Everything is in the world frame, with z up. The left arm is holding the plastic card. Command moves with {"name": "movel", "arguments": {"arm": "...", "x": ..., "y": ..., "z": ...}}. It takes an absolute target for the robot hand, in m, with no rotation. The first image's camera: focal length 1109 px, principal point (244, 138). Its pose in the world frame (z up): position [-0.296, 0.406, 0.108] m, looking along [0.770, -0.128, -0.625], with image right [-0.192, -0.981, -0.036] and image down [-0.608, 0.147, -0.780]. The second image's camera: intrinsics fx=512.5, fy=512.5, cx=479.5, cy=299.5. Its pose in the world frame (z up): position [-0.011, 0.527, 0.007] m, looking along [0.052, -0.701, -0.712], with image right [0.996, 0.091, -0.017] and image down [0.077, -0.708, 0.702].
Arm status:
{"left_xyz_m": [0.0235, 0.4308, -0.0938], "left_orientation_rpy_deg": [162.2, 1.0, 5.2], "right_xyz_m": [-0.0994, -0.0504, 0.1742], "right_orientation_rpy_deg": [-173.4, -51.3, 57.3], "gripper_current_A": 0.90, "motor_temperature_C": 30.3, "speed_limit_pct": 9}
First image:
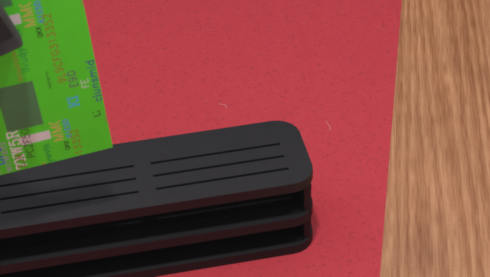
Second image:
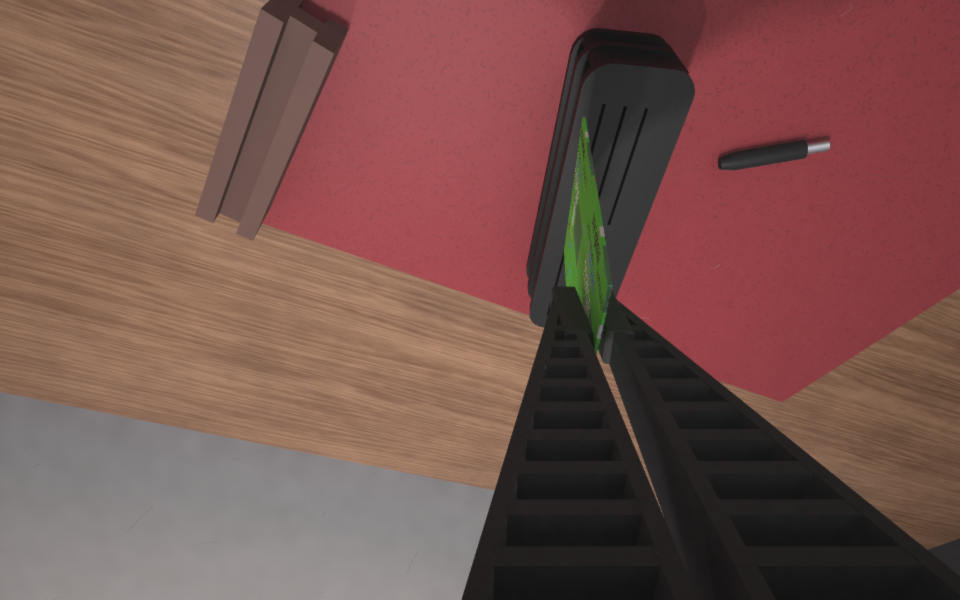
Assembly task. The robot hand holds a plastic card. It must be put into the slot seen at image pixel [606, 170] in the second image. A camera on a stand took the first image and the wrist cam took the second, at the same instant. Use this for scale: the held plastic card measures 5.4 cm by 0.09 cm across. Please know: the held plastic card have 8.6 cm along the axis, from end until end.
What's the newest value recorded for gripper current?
0.90 A
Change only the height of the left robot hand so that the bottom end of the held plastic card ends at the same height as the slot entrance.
{"name": "movel", "arguments": {"arm": "left", "x": 0.0235, "y": 0.4308, "z": -0.1235}}
